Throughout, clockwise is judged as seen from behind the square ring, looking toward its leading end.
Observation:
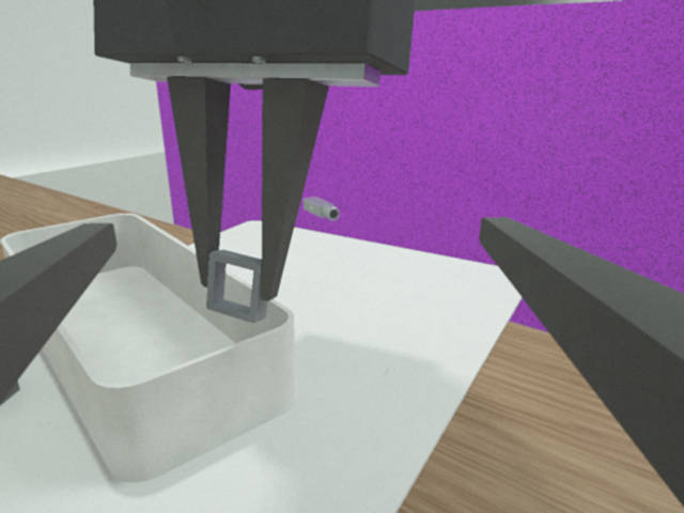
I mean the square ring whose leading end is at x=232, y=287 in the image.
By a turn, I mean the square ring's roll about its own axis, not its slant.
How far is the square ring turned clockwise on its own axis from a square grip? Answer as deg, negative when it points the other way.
-3
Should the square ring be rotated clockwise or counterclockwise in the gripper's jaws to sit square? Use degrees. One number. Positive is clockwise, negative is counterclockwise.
3
